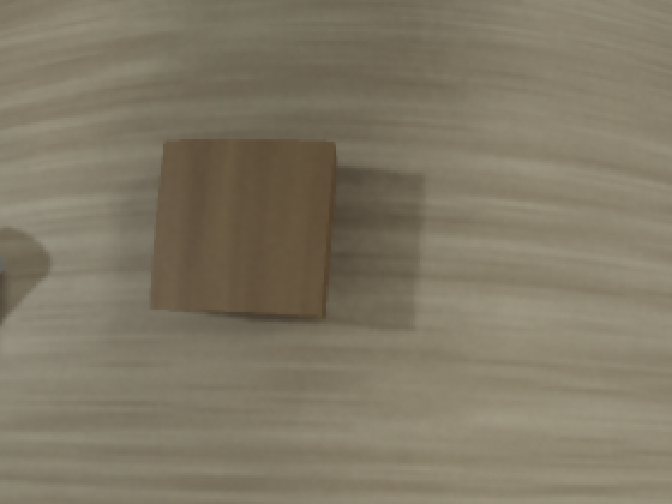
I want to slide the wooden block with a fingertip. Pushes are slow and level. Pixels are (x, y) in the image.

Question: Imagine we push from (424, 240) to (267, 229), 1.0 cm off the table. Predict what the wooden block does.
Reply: It slides along with almost no turn.
